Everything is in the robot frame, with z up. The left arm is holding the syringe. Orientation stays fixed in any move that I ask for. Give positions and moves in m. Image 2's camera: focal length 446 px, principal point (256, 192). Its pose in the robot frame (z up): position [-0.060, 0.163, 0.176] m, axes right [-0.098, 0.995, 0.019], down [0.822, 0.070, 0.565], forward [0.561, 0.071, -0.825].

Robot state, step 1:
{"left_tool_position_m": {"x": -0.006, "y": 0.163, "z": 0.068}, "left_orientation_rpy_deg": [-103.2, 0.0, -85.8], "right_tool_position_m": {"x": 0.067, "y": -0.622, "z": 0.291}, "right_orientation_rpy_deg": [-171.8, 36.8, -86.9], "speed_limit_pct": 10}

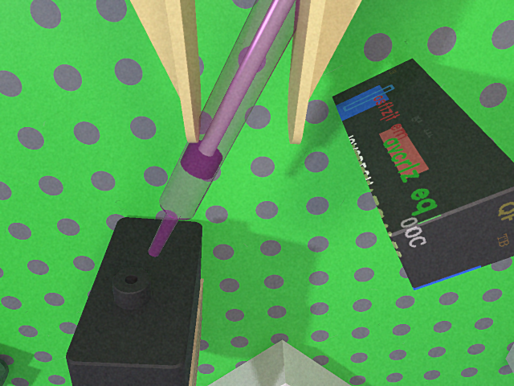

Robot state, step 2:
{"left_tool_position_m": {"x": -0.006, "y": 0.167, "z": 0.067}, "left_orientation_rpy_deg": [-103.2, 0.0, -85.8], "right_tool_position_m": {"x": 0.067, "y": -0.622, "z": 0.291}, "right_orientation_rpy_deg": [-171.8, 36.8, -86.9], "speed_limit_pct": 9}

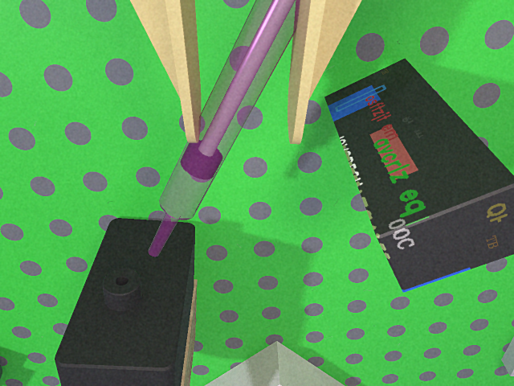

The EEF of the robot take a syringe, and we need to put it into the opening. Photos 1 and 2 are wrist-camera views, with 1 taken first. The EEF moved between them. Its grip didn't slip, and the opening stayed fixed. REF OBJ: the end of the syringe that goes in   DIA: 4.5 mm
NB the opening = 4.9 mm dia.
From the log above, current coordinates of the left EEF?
{"x": -0.006, "y": 0.167, "z": 0.067}
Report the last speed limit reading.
9%
